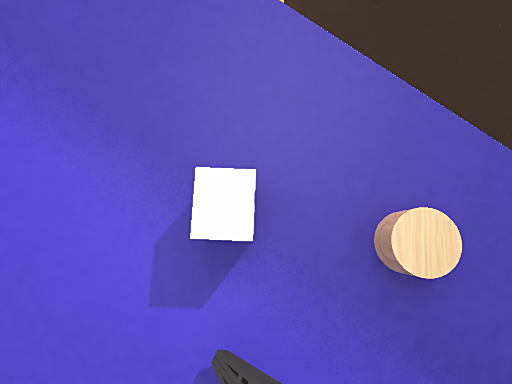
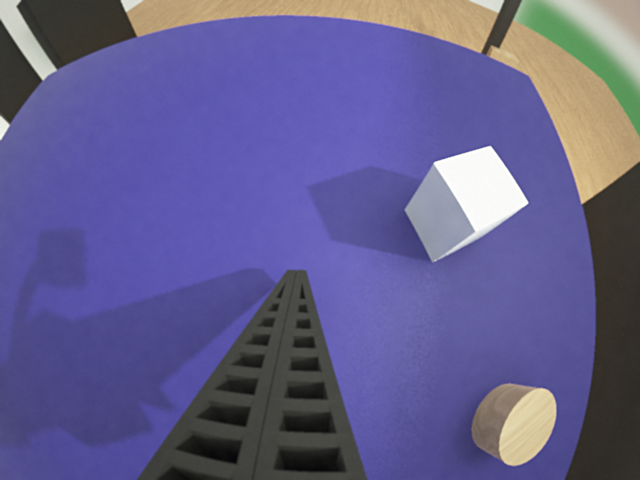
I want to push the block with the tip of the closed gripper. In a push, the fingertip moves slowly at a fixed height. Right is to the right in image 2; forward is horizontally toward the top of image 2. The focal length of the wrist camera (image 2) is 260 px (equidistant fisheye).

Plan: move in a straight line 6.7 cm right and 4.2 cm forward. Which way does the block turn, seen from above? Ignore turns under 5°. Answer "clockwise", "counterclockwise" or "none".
clockwise
